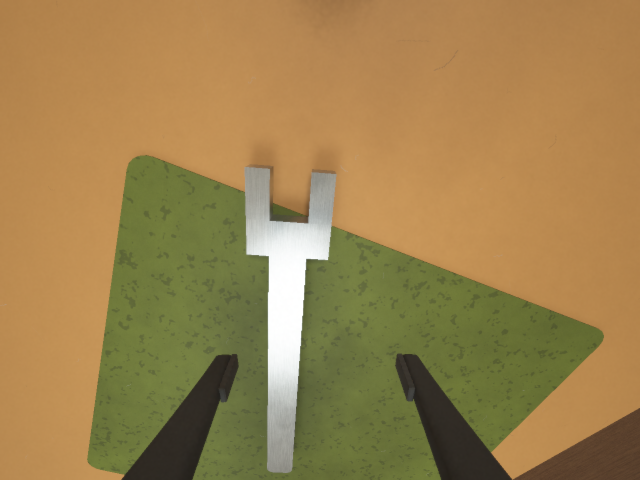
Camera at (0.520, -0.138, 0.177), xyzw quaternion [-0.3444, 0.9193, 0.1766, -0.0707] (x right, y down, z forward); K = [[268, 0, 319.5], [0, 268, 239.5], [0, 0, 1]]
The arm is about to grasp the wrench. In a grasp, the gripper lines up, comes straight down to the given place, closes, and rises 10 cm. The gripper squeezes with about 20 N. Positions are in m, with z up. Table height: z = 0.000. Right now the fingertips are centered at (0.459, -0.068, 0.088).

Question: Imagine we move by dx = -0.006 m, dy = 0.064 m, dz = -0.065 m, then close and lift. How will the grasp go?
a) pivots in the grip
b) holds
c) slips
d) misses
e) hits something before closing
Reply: d
